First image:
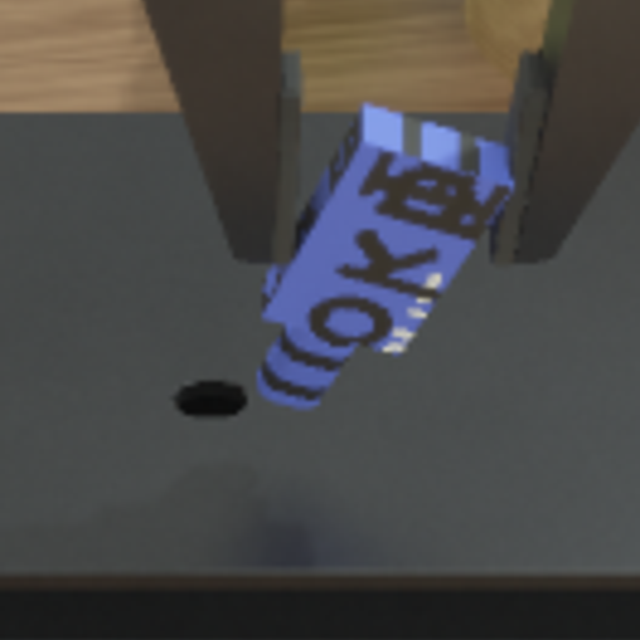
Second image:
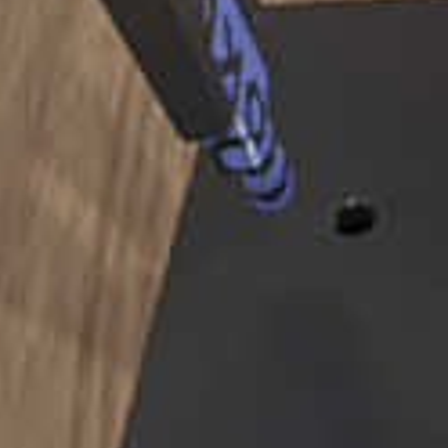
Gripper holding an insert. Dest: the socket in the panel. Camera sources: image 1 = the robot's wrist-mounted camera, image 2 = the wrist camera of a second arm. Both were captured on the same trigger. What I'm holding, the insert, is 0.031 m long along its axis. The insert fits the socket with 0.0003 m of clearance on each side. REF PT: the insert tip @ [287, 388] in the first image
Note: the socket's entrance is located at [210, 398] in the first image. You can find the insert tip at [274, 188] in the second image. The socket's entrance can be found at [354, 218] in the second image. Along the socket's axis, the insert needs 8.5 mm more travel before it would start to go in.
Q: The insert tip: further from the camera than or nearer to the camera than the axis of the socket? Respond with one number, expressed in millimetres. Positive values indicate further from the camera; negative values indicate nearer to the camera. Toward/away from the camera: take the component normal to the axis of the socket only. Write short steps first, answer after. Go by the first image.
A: The first image: tip at [287, 388], socket at [210, 398]
The second image: tip at [274, 188], socket at [354, 218]
Let g be the gap along the axis, d the offset away from the first image's camera, and s the offset to the right in the first image
s ≈ 6.7 mm
In the first image it looks 0.8 mm out along the axis: 0.68 g + 0.74 d - 0.02 s = 0.8
In the second image it looks 4.1 mm out along the axis: 0.84 g - 0.1 d - 0.54 s = 4.1
Solving: g = 8.4 mm, d = -6.5 mm
So: -6.5

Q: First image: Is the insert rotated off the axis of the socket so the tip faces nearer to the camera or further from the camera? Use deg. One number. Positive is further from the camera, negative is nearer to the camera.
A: 6
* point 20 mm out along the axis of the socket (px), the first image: [209, 232]
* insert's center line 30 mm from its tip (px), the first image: [432, 155]
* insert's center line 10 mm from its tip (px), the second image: [244, 125]
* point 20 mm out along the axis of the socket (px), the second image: [330, 52]
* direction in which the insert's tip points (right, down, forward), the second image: [0.19, 0.51, 0.84]
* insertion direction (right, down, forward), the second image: [0.07, 0.77, 0.64]
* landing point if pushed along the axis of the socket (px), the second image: [286, 256]
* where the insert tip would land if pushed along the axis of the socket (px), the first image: [285, 454]

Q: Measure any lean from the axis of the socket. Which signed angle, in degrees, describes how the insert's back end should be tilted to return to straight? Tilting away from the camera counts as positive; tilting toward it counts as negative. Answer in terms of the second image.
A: +18°

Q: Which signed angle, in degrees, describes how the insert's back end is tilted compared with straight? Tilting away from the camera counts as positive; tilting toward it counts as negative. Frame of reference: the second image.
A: -18°
